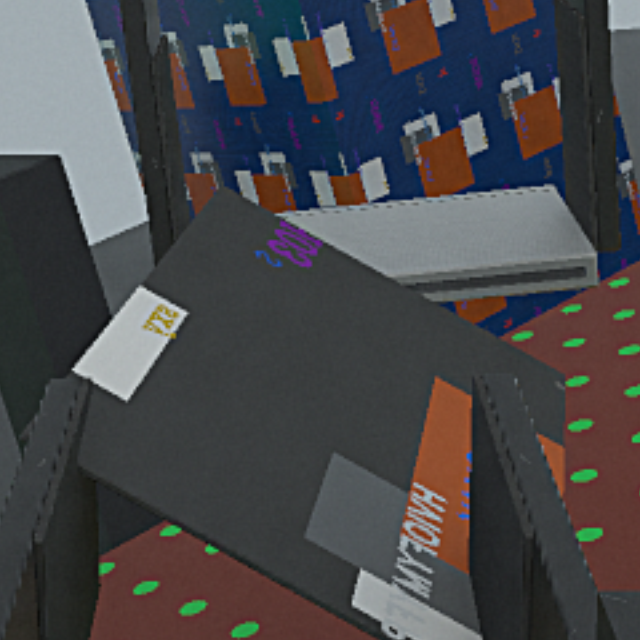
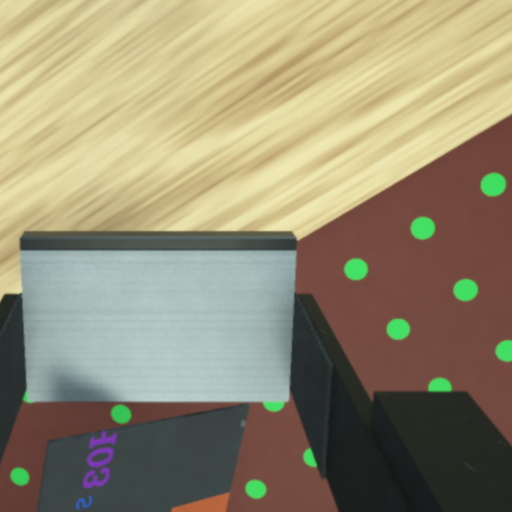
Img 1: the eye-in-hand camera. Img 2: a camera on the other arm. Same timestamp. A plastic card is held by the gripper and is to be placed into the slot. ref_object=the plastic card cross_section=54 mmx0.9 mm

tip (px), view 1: (391, 281)
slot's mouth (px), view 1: (391, 291)
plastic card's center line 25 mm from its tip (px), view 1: (369, 344)
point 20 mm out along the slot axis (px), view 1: (401, 340)
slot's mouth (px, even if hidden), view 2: (158, 397)
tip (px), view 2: (158, 420)
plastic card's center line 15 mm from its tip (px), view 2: (146, 478)
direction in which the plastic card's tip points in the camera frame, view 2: [0.17, -0.96, -0.24]
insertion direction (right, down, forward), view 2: [0.00, -0.97, -0.25]
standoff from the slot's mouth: 4.2 mm
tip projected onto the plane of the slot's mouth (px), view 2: (158, 403)
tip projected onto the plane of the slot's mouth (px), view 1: (389, 272)

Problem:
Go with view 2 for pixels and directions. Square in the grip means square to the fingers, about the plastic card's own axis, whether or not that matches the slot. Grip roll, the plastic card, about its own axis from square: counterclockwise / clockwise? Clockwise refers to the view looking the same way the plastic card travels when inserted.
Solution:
clockwise

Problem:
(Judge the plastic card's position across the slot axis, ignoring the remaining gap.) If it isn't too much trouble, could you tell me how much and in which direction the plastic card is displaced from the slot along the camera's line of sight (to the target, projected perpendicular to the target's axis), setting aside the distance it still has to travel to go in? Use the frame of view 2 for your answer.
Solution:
2.8 mm toward the camera

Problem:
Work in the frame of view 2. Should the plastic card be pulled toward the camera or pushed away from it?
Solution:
pushed

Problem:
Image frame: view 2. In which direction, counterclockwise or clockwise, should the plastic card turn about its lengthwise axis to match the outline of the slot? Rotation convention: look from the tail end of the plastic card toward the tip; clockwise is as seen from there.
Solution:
counterclockwise

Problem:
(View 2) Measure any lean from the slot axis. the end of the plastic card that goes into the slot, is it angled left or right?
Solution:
right

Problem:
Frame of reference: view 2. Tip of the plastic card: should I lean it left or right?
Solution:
Left.
